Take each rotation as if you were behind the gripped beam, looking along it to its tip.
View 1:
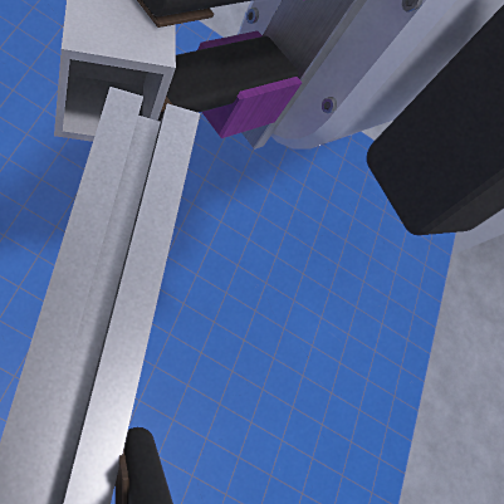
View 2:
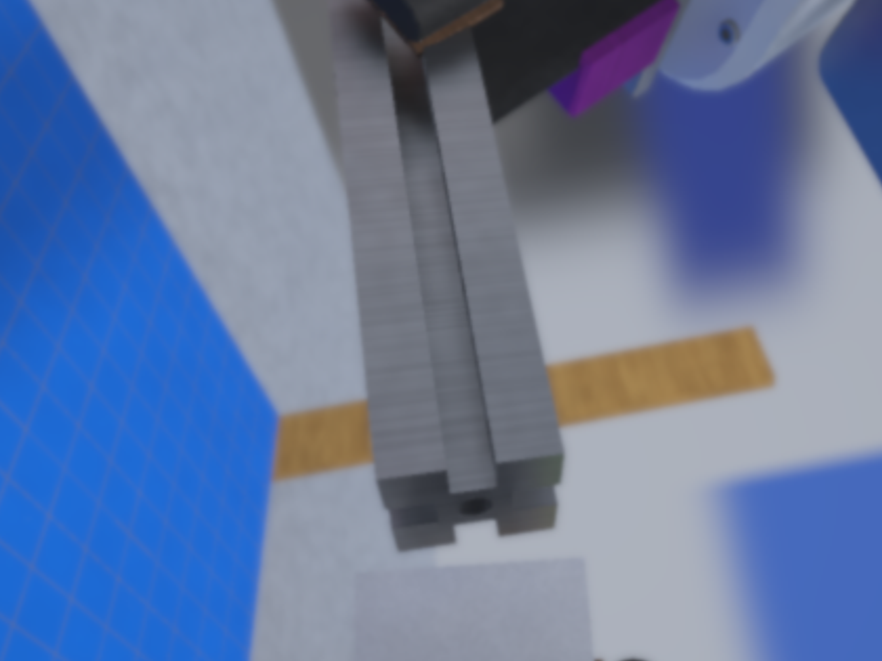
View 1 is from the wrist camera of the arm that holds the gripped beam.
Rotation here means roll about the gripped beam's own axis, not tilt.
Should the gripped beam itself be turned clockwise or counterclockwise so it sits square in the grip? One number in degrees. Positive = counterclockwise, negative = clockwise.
6
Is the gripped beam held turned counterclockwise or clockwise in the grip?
clockwise
